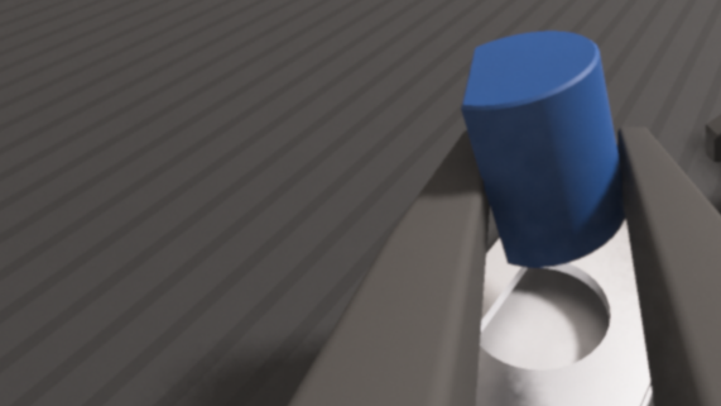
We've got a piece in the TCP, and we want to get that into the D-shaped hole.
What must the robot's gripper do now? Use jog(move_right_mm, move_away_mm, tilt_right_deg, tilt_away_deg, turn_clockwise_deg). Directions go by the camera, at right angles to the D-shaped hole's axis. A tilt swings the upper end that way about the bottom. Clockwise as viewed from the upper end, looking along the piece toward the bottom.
jog(-2.6, -3.2, 14, -3, 27)

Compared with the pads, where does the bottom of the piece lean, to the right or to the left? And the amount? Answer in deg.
11 degrees right

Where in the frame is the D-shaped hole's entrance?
(538, 308)

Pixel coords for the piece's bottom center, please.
(552, 218)

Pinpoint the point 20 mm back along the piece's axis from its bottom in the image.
(536, 154)

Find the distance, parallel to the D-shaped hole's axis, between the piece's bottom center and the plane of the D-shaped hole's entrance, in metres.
0.0309 m

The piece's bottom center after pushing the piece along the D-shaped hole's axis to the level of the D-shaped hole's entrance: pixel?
(548, 300)
